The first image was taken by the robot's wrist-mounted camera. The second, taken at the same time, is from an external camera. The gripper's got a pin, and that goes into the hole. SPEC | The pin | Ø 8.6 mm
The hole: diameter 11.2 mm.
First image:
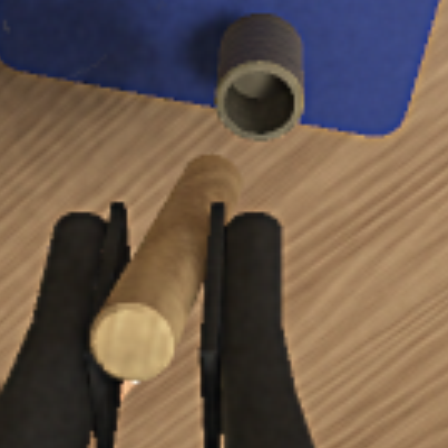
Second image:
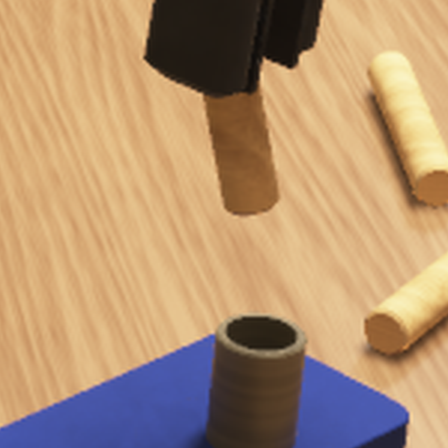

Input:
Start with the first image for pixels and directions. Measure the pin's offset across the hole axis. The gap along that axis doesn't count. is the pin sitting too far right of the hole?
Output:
no
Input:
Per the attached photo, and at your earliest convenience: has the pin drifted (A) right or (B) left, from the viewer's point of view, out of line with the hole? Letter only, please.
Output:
B
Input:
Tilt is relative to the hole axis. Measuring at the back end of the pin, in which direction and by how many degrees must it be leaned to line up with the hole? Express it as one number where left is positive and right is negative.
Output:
-7°
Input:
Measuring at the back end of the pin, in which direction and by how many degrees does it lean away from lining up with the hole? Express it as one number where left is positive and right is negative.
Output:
+7°
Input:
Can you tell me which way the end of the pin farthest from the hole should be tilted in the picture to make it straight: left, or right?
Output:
Right
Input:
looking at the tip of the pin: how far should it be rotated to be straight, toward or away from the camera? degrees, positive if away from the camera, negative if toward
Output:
-13°
